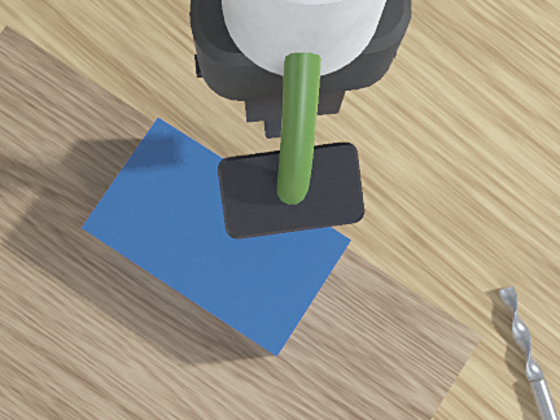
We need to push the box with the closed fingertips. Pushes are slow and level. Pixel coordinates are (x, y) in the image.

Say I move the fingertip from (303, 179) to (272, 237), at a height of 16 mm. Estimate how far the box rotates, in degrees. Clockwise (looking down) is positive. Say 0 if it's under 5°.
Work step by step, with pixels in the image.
In the image, it goes mostly down.
The center of mass is at (218, 239).
The push's line passes right of the center of mass.
Pushing down, right of the center of mass, turns it clockwise.
Answer: 19
